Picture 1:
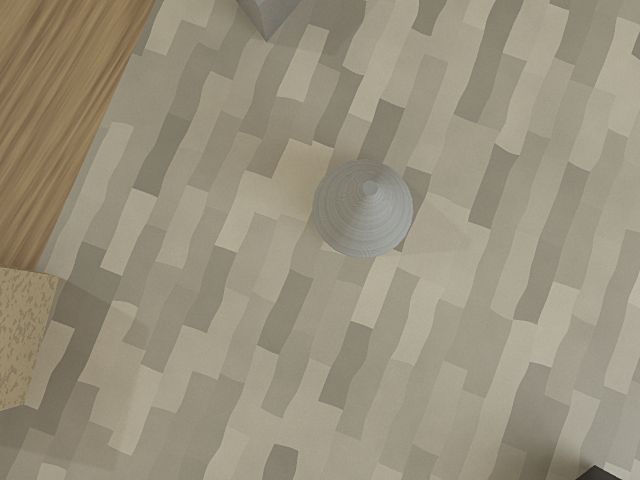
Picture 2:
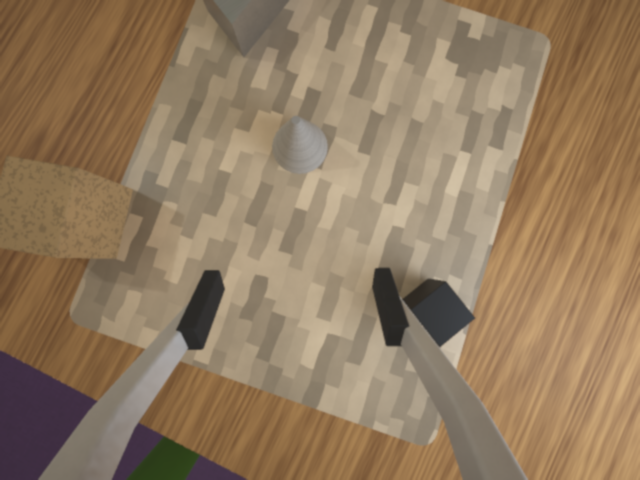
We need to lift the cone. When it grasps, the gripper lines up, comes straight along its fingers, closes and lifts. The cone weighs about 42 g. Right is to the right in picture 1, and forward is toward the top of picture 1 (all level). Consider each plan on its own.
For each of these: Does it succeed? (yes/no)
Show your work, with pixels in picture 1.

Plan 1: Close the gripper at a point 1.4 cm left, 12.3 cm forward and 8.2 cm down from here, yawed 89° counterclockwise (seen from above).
Open fingertips: [340, 275] and [347, 114]
Their height above the table: 3.8 cm
Way in: clear.
The fingers overlap it by 2.1 cm from their tips.
They meet a corner or a slope.
That's too steep for friction to hold.
Answer: no

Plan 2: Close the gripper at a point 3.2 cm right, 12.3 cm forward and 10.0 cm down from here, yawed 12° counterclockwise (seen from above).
Open fingertips: [356, 214] and [508, 186]
Their height above the table: 2.0 cm
Way in: a finger hits the cone at [358, 217].
Answer: no
